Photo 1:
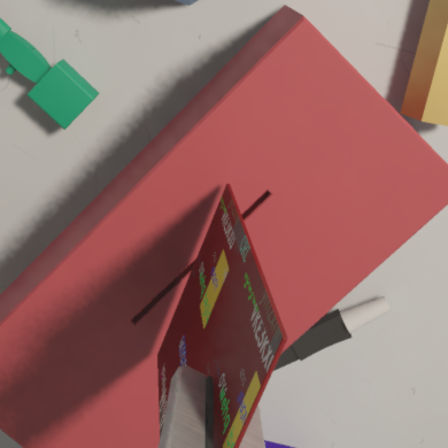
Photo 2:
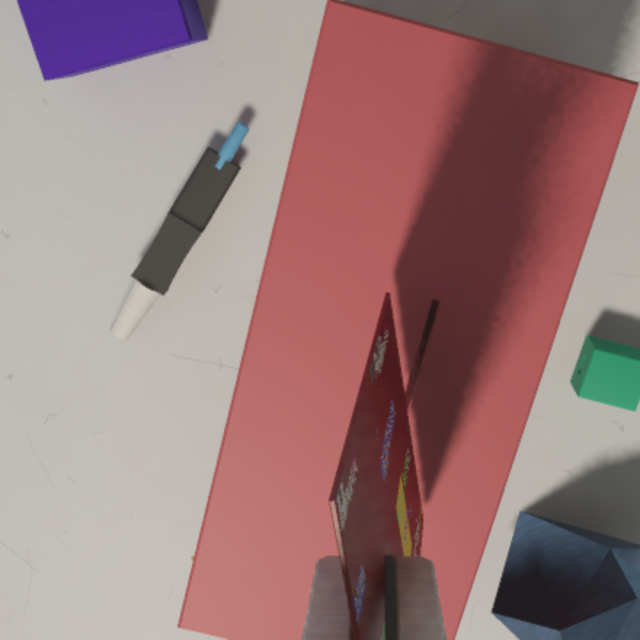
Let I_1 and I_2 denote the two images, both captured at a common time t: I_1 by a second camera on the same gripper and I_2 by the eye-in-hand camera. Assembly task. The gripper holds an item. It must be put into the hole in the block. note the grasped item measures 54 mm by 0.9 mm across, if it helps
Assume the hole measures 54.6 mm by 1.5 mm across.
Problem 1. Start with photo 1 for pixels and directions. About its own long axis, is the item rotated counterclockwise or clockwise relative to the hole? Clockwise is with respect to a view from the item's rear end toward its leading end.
counterclockwise
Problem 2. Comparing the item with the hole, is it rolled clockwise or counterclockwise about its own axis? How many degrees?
counterclockwise, 23.1°
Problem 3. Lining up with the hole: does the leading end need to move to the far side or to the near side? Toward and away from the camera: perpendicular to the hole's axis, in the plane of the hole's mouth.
near side
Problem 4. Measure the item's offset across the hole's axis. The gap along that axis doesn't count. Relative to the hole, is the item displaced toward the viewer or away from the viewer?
Away from the viewer
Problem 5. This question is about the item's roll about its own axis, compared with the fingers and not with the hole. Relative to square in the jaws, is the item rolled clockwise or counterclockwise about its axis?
counterclockwise
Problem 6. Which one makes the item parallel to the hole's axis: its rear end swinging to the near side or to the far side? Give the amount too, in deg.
near side, 0.1°
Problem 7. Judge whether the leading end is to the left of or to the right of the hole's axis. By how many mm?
left, 1.6 mm
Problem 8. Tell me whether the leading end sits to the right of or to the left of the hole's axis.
left
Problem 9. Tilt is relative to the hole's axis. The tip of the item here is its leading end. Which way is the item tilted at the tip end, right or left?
Left
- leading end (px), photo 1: (192, 271)
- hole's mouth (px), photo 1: (199, 259)
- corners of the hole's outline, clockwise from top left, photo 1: (133, 319), (264, 192), (268, 196), (137, 322)
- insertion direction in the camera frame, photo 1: [0.01, -0.27, 0.96]
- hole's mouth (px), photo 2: (402, 415)
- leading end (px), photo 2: (405, 410)
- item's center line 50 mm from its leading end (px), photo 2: (386, 534)
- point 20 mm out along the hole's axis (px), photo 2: (404, 453)
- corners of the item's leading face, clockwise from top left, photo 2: (386, 298), (390, 298), (423, 513), (419, 513)
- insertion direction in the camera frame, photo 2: [0.01, -0.27, 0.96]
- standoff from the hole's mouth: 3.7 mm
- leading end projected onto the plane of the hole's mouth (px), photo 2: (405, 403)
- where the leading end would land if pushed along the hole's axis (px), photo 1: (192, 266)
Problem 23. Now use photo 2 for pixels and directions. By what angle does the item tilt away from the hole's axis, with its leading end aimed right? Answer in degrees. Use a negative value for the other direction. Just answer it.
5.2
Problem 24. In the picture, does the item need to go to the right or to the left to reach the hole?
It needs to go to the left.
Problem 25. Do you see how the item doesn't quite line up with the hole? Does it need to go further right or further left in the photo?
It needs to go further left.
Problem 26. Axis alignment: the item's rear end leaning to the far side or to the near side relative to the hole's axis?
far side
